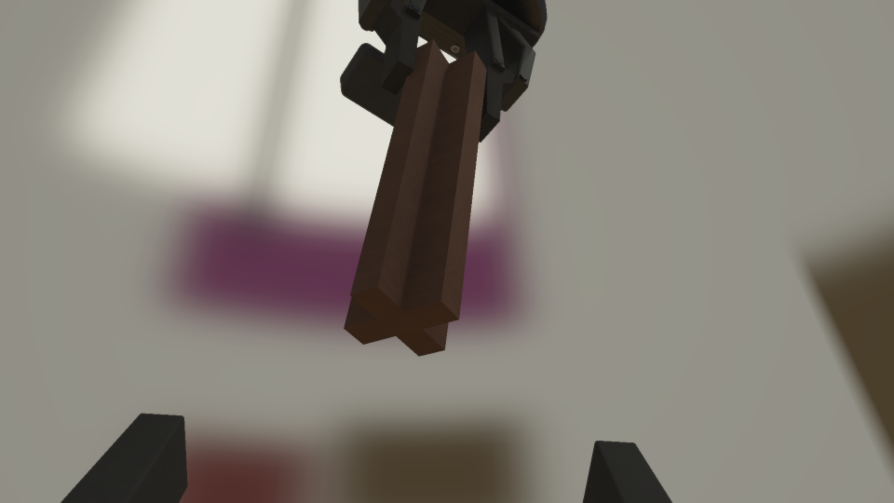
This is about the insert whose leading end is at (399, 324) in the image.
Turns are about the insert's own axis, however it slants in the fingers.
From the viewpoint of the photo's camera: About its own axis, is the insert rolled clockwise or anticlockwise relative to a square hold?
clockwise
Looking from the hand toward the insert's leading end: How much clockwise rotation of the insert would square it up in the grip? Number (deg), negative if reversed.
25
